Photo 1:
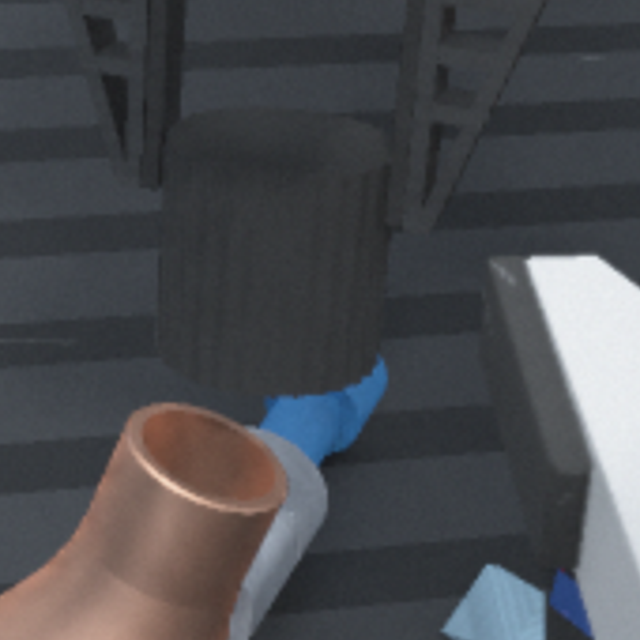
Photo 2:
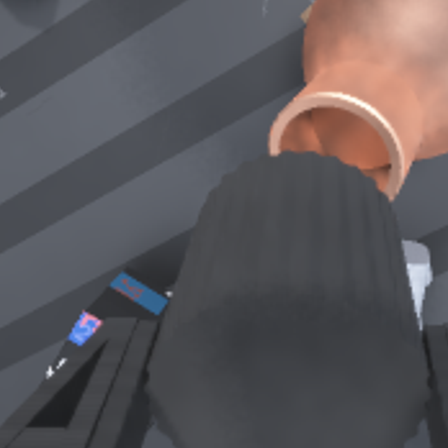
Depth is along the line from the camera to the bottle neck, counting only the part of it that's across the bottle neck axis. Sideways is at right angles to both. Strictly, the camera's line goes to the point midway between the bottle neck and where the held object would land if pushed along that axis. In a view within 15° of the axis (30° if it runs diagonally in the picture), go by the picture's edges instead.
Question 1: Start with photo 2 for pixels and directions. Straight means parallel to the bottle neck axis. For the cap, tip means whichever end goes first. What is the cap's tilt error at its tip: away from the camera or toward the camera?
The tip is off by 10° away from the camera.
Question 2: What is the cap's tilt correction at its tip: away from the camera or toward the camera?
The tip needs 10° toward the camera.
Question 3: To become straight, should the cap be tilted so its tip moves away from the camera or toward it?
It should be tilted so its tip moves toward the camera.
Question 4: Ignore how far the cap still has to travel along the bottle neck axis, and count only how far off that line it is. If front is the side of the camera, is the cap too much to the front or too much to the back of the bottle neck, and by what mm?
Too much to the back, 4.6 mm.
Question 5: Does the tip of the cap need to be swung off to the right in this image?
Yes.
